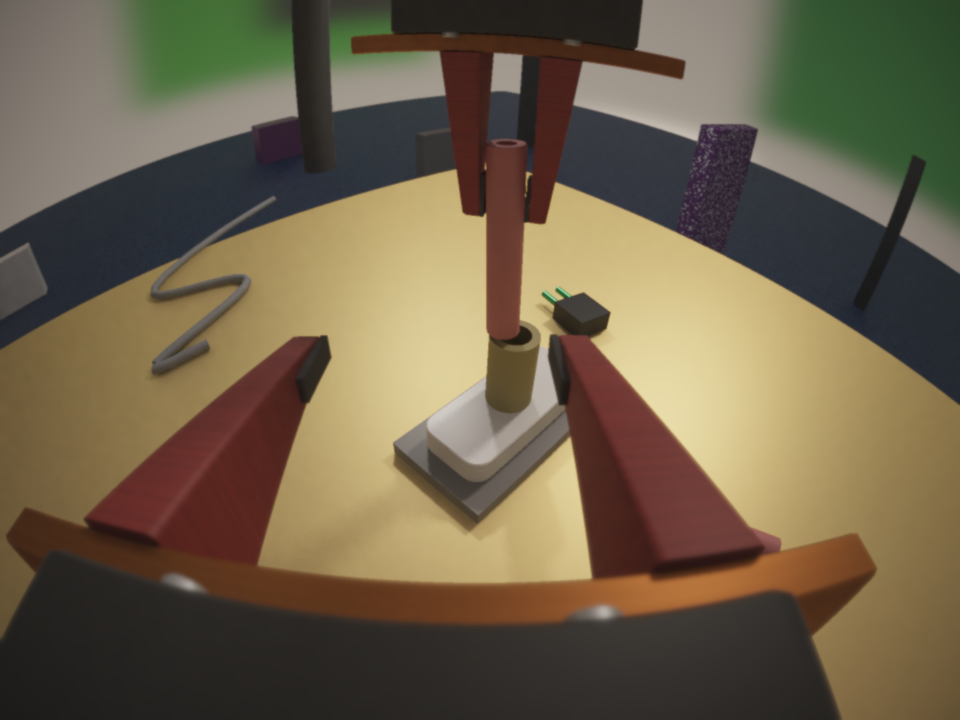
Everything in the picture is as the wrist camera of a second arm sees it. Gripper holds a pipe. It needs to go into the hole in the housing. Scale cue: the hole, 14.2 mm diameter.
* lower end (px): (502, 329)
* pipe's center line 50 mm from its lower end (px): (505, 213)
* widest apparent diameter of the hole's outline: 35 px
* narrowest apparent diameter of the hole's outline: 21 px
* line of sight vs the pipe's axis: 54°
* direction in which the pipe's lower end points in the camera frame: [0.01, 0.76, 0.65]
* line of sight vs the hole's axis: 53°
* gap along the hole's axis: 1.8 mm

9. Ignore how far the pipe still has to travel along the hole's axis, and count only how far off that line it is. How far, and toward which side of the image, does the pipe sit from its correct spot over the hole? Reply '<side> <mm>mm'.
left 5.1mm

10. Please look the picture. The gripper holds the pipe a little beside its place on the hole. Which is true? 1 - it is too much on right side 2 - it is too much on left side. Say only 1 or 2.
2

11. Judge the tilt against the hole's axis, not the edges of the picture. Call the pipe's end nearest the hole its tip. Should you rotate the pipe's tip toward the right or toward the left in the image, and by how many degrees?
Toward the left, 3°

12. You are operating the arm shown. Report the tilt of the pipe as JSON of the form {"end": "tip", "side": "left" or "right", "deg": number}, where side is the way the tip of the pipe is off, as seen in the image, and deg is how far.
{"end": "tip", "side": "right", "deg": 3}
